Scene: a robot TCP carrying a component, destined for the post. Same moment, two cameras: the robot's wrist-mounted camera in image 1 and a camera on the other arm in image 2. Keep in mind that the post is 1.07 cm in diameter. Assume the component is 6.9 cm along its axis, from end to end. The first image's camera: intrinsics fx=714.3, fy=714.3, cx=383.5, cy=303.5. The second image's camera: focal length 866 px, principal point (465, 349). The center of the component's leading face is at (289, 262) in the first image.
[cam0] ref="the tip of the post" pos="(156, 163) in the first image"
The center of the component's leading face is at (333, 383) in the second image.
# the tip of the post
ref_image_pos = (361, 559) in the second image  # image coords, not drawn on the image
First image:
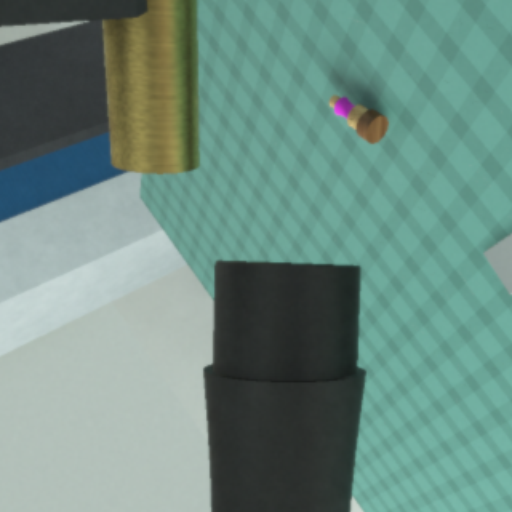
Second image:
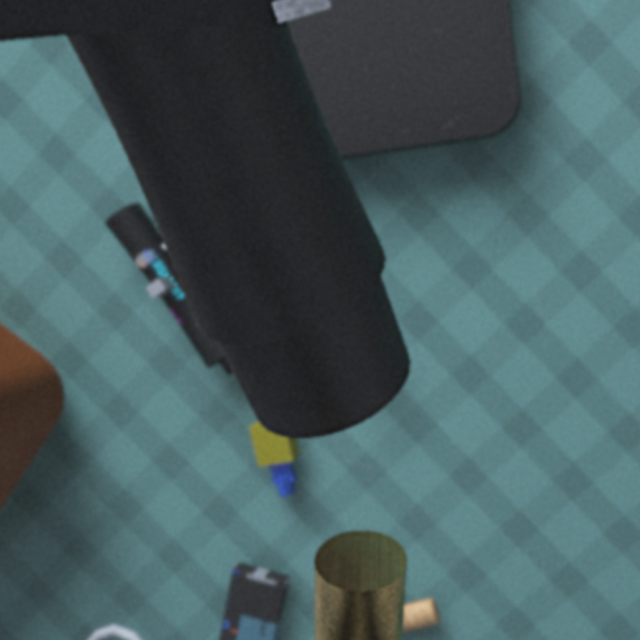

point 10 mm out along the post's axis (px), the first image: (159, 238)
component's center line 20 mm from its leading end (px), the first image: (284, 402)
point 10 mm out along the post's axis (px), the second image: (363, 488)
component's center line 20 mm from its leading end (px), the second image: (275, 248)
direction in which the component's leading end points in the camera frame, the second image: [0.24, 0.79, 0.57]
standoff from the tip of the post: 14 mm
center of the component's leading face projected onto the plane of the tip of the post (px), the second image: (332, 474)
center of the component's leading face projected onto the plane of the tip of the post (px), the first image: (292, 166)
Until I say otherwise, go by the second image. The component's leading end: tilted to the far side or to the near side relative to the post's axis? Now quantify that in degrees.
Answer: 8° to the far side
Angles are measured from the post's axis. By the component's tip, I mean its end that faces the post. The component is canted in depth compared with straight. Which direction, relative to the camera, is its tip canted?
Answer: Away from the camera
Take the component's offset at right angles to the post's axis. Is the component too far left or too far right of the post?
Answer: left
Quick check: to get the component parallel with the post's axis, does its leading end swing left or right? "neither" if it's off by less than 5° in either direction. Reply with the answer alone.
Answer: left
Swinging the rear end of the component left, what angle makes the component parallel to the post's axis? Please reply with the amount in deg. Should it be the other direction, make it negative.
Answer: -19
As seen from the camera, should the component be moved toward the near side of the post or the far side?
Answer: near
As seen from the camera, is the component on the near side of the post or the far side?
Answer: far
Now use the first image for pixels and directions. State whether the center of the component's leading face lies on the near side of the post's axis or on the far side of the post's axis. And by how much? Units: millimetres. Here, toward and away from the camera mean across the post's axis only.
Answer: 1 mm to the far side
